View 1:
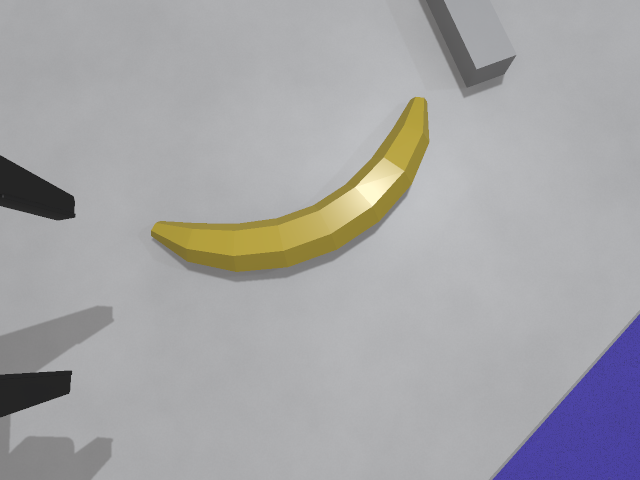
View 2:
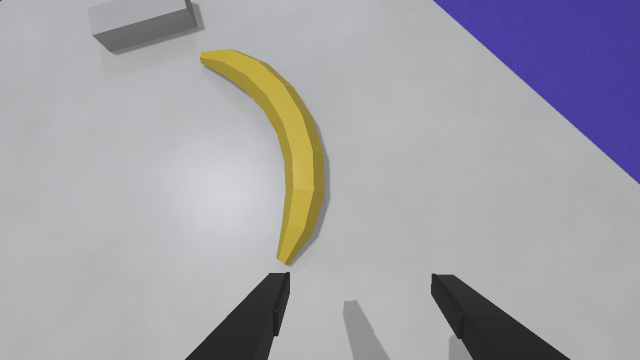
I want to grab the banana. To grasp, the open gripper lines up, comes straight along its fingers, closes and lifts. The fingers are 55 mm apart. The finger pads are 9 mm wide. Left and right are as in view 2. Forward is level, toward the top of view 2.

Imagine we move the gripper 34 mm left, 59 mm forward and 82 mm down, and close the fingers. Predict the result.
It's held firmly, and lifts cleanly.

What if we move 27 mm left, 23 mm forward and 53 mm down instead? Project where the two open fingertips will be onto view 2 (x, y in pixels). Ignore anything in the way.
[253, 233] and [352, 233]

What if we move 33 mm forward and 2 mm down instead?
[292, 201] and [424, 201]
